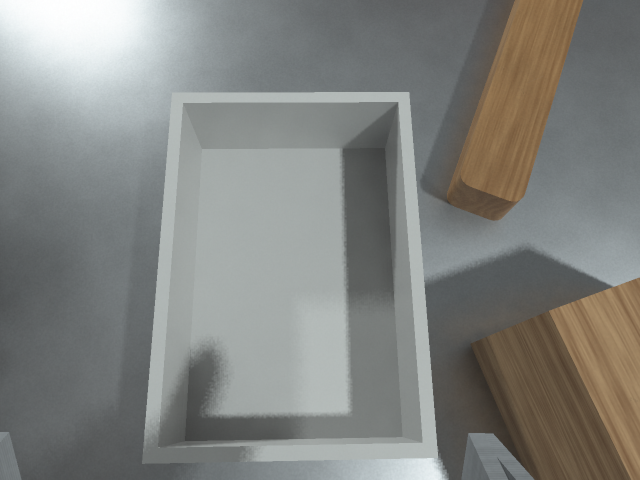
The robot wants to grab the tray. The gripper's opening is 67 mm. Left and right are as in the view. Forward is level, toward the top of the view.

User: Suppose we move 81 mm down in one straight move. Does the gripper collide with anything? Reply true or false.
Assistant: true

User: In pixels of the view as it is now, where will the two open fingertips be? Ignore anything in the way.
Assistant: (161, 434) and (388, 434)
